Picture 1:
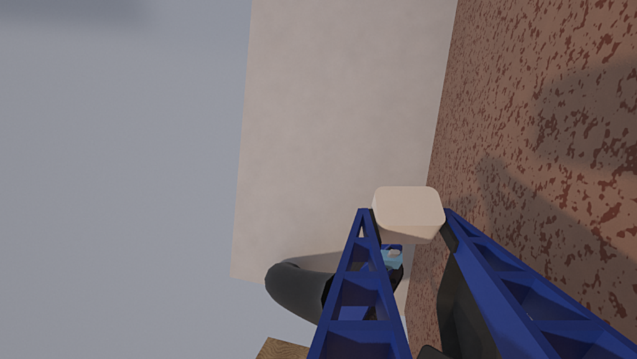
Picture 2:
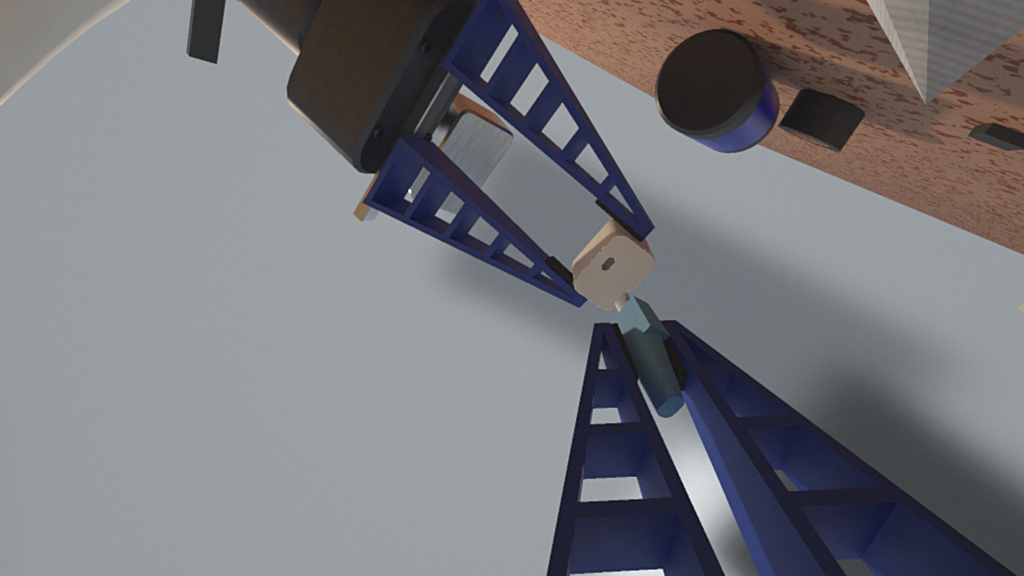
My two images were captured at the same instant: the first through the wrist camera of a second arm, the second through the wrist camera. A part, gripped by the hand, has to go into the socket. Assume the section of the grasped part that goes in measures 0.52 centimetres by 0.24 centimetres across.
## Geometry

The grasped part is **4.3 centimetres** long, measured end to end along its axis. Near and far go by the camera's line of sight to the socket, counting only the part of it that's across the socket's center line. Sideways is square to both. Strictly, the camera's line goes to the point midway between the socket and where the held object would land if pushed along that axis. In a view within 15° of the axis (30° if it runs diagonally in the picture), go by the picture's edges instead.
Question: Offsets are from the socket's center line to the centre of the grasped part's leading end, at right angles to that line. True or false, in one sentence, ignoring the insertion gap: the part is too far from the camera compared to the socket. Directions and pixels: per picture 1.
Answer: True, it is too far from the camera.

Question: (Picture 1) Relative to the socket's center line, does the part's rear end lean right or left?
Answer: Left

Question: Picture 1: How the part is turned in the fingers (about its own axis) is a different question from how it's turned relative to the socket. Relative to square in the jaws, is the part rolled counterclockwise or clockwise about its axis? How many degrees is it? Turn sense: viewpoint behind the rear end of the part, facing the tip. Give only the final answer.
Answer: Clockwise, 31°

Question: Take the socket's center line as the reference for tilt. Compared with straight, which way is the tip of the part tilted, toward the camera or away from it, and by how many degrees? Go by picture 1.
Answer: Toward the camera, 8°

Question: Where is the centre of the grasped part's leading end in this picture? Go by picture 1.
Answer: (395, 251)

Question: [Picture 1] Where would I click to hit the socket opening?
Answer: (405, 233)

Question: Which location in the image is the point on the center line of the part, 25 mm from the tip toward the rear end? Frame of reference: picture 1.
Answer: (385, 263)

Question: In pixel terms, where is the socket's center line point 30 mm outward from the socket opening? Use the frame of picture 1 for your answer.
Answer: (391, 260)

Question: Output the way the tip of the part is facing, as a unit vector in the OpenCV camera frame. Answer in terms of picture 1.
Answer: [-0.02, -0.48, -0.88]

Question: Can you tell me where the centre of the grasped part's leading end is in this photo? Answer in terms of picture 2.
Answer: (621, 299)

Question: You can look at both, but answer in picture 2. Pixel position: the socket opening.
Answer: (608, 264)

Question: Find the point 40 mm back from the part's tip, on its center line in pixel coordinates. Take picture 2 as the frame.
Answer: (666, 397)

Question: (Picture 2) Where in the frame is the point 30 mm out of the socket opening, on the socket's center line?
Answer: (617, 307)

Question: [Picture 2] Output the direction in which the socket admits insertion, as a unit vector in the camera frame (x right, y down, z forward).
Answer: [0.09, -0.45, 0.89]

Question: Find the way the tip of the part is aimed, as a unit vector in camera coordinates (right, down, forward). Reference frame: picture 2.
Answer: [-0.04, -0.52, 0.85]

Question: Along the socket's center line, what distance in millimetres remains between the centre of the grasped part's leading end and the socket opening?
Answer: 23.7 mm

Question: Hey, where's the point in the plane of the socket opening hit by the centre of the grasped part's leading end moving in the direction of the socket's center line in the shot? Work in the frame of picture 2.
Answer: (613, 265)

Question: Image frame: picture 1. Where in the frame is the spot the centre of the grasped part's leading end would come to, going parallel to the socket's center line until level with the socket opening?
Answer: (406, 229)
